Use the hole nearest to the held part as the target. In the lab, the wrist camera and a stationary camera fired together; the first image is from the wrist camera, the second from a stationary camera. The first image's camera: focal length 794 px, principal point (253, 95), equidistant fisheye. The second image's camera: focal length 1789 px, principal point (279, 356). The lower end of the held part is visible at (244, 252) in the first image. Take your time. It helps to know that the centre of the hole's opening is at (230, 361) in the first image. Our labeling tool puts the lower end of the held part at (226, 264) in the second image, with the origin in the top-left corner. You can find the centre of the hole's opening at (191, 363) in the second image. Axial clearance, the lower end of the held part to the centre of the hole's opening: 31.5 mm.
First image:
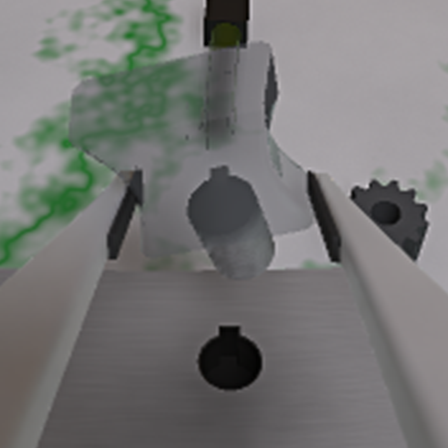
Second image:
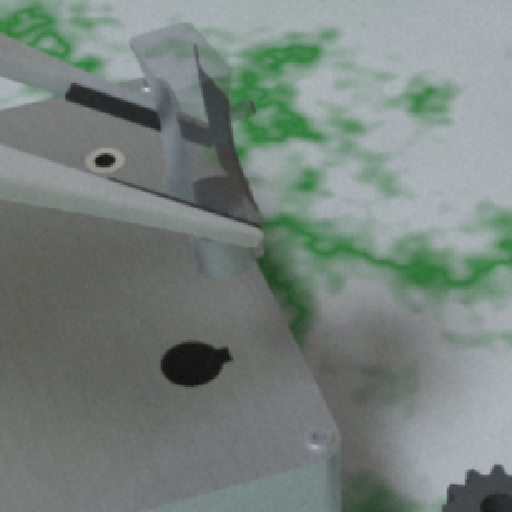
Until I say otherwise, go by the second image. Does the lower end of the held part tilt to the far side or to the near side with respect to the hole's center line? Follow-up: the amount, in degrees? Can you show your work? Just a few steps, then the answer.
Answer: If it were straight, the held part would be seen about 47° from end-on
It's seen about 61° from end-on
Its rear end leans 61 - 47 = 14° to the far side, so its lower end points to the near side
Answer: 14° to the near side
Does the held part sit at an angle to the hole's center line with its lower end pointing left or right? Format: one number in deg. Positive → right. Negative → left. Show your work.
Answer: Lower end at (226, 264)
50 mm back along its center line: (180, 61)
If it were straight, that would be at (214, 85)
The difference has a component of 31.9 px left
At about 4.82 px/mm, that's 31.9 / 4.82 = 6.6 mm
Its rear end leans asin(6.6 / 50) = 8° that way, so its lower end points right
Answer: 8
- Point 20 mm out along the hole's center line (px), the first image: (231, 319)
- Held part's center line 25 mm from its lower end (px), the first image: (212, 186)
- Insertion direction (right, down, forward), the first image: [-0.04, 0.71, 0.70]
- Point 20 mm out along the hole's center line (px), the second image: (186, 303)
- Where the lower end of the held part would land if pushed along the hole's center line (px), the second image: (232, 361)
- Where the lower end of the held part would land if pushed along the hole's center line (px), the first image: (240, 326)
